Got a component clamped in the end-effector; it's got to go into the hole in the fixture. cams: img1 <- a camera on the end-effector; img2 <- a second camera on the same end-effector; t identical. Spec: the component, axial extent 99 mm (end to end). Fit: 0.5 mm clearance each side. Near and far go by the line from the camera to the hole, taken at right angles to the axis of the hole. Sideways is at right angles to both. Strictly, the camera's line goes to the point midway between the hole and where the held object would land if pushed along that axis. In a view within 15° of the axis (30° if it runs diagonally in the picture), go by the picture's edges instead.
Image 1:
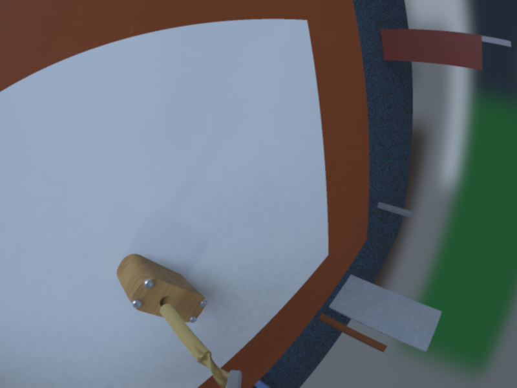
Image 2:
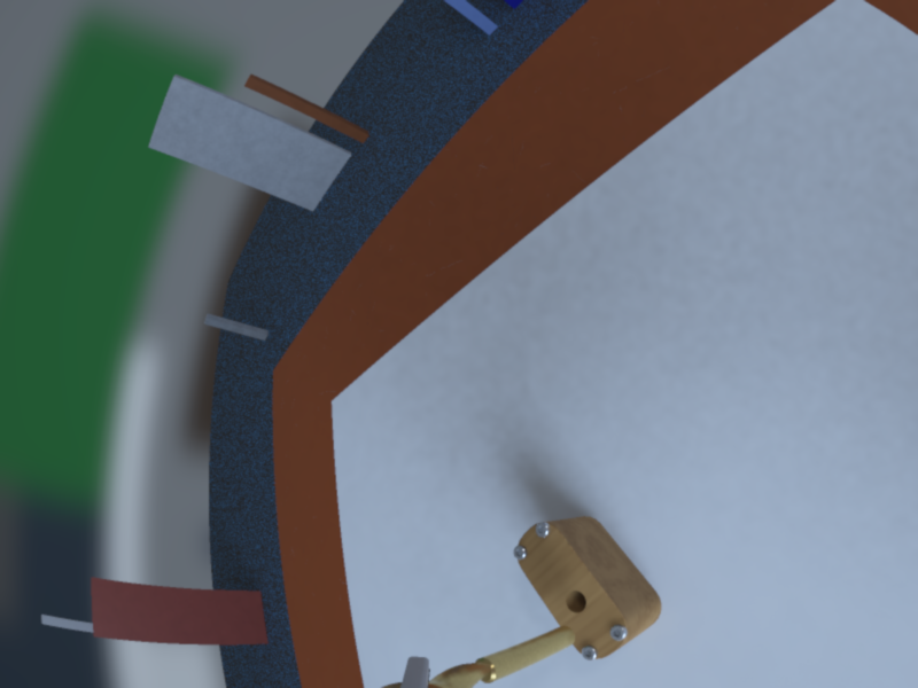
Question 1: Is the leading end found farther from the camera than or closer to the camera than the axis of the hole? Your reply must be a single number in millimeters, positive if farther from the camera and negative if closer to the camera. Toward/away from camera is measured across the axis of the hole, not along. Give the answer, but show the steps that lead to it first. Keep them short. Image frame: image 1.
Image 1: leading end at [165, 308], hole at [165, 301]
Image 2: leading end at [566, 635], hole at [575, 601]
Let g be the gap along the axis, d the offset away from image 1's camera, and s the offset to the right in image 1
s ≈ -3.1 mm
In image 1 it looks 3.1 mm out along the axis: 0.71 g + 0.7 d + 0.01 s = 3.1
In image 2 it looks 11.1 mm across the axis (down is positive): -0.98 d - 0.21 s = 11.1
Solving: g = 14.9 mm, d = -10.7 mm
Final answer: -10.7
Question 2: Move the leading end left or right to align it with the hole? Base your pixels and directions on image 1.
Right
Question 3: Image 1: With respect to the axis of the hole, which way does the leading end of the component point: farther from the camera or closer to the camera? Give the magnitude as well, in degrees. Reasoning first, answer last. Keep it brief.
If it were straight, the component would be seen about 47° from end-on
It's seen about 47° from end-on
Its tail end leans 47 - 47 = 0°
Final answer: 0°
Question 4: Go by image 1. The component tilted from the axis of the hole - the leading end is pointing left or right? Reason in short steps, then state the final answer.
Leading end at [165, 308]
50 mm back along its center line: [212, 365]
If it were straight, that would be at [214, 363]
The difference has a component of 3.1 px left
At about 1.91 px/mm, that's 3.1 / 1.91 = 1.6 mm
Its tail end leans asin(1.6 / 50) = 2° that way, so its leading end points right
Final answer: Right
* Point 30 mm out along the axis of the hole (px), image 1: [188, 328]
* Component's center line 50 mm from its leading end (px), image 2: [469, 676]
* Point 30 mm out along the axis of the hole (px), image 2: [528, 619]
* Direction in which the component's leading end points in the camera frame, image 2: [0.70, 0.26, 0.66]
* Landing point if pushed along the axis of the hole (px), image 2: [587, 625]
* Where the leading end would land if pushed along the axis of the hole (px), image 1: [155, 295]
